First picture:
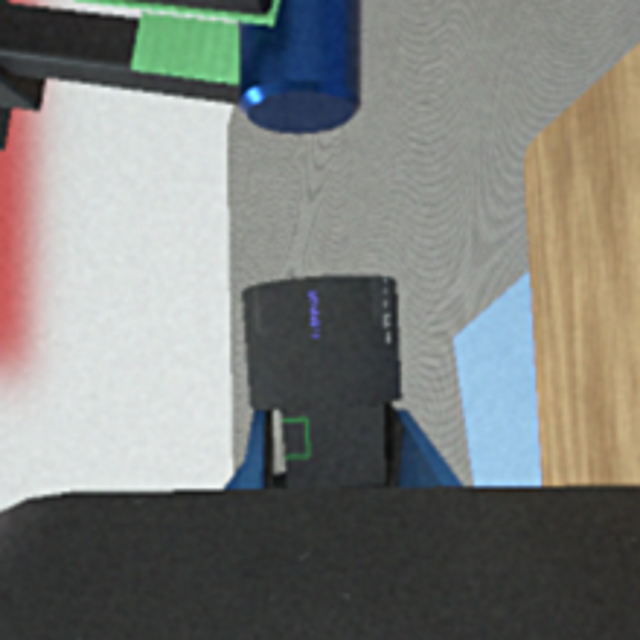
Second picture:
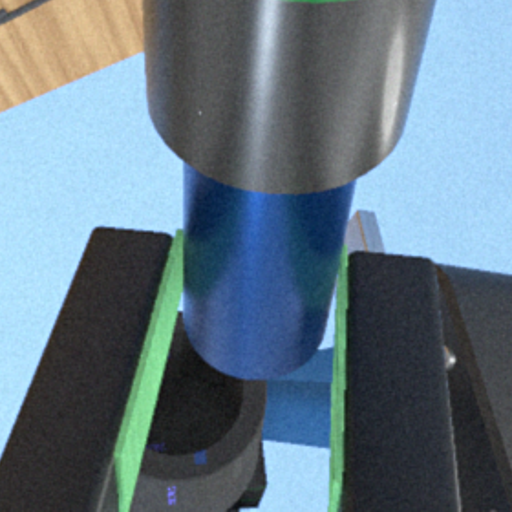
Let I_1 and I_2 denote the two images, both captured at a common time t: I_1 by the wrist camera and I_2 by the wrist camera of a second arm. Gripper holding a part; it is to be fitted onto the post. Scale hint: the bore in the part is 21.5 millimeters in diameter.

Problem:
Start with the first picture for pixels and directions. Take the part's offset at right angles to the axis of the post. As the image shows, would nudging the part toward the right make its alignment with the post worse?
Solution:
Yes

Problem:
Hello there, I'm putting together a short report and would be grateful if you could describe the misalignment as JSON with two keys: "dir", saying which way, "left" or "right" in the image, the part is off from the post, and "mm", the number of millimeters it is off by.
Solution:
{"dir": "right", "mm": 3}

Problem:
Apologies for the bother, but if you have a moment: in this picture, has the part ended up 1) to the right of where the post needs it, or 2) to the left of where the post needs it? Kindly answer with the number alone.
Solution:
1

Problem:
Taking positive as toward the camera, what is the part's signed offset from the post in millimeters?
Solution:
-11 mm

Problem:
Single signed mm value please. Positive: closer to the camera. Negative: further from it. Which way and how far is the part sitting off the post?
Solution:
-11

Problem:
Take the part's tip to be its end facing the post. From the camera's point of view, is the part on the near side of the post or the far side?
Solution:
The far side.

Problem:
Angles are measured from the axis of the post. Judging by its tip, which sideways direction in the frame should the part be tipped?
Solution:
Right

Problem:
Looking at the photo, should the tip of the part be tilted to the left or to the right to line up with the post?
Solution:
To the right.
